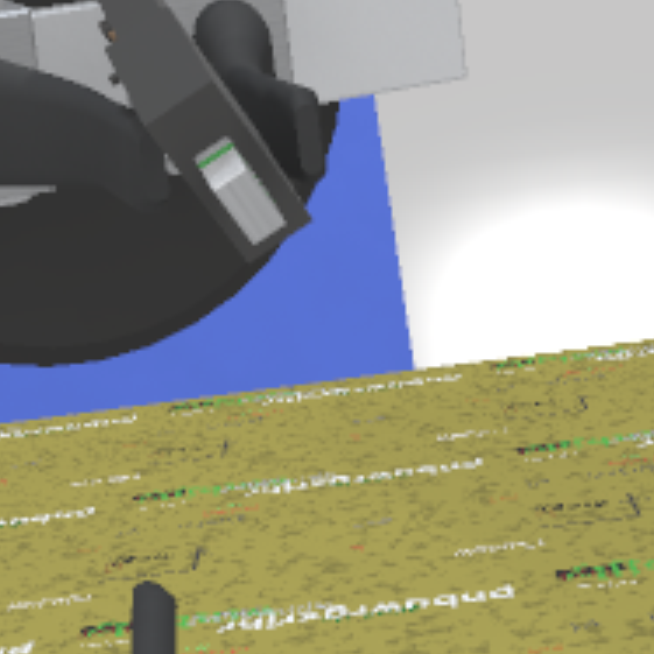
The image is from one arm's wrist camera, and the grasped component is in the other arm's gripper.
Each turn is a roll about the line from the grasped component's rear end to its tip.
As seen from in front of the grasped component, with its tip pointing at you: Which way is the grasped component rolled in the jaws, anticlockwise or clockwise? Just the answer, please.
Anticlockwise

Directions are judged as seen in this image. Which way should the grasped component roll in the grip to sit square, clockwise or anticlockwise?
Clockwise

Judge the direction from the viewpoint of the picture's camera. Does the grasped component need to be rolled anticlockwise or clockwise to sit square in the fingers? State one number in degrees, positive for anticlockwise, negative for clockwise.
-29

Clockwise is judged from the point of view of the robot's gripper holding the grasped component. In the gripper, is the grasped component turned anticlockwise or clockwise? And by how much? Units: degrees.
Clockwise, 29°
